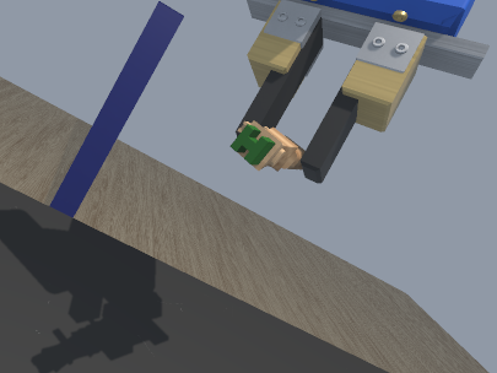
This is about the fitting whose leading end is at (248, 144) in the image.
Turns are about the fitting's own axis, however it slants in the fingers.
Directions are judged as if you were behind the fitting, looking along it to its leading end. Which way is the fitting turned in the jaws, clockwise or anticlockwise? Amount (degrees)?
Anticlockwise, 15°
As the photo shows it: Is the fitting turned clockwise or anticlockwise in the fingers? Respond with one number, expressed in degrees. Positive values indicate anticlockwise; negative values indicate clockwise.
-15
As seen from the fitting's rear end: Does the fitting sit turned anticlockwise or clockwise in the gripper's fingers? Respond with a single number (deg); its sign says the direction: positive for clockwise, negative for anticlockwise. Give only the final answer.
-15
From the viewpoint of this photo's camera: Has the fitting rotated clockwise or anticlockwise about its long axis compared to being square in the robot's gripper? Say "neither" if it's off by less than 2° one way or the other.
Clockwise
